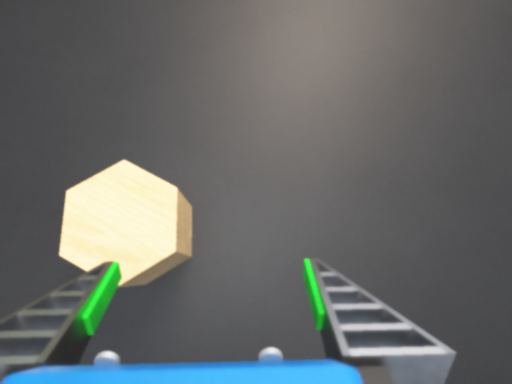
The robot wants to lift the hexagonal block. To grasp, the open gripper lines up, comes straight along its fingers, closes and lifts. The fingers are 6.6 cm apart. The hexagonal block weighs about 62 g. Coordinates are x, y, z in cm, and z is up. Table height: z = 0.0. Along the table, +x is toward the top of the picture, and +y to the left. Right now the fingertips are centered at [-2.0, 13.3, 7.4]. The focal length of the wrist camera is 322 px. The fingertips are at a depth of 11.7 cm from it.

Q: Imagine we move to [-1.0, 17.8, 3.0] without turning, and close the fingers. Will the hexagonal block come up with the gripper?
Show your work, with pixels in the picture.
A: Open fingertips: [63, 249] and [197, 247]
Their height above the table: 3.0 cm
Way in: clear.
The fingers overlap it by 2.2 cm from their tips.
Width at the pads: 5.1 cm
Once gripped, the pads press on it head-on.
Weight: about 62 g
Center of mass: [135, 227]
The pads can hold that.
Answer: Yes.
